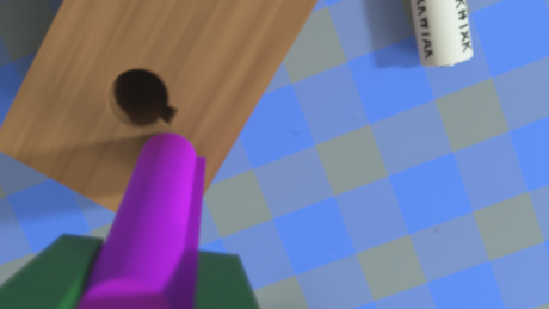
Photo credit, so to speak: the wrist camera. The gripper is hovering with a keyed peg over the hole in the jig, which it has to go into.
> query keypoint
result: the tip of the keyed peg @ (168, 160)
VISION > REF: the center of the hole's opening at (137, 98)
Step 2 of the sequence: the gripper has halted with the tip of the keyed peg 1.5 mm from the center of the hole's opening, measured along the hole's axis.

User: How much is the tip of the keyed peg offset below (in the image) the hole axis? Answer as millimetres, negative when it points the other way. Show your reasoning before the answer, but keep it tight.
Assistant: Leading end at (168, 160), hole at (137, 98)
Gap along the axis ≈ 1.5 mm
Pushed straight in, it lands at (168, 159)
Its miss has a component of 60.2 px toward the bottom of the picture
Scale that way ≈ 3.98 px/mm
Offset = 60.2 / 3.98 = 15.1 mm
Answer: 15.1

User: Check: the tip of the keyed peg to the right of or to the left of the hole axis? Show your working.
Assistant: Leading end at (168, 160), hole at (137, 98)
Gap along the axis ≈ 1.5 mm
Pushed straight in, it lands at (168, 159)
Its miss has a component of 30.8 px right
Scale that way ≈ 4.05 px/mm
Offset = 30.8 / 4.05 = 7.6 mm
Answer: right

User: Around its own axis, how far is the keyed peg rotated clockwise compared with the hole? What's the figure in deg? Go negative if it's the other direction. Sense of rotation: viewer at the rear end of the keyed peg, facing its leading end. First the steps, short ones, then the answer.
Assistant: Across its leading end, its midline runs from (135, 156) to (200, 164)
Matched to the hole, that would run from (139, 144) to (197, 176)
So it's rolled about 22° counterclockwise
Answer: -22

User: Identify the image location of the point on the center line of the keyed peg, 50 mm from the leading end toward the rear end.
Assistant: (151, 224)

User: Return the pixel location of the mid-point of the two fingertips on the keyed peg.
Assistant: (149, 256)

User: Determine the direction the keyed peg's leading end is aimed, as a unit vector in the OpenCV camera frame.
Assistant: [0.05, -0.27, 0.96]

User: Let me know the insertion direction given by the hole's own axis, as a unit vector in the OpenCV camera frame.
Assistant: [0.05, -0.27, 0.96]

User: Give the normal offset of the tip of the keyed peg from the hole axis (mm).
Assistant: 16.9 mm
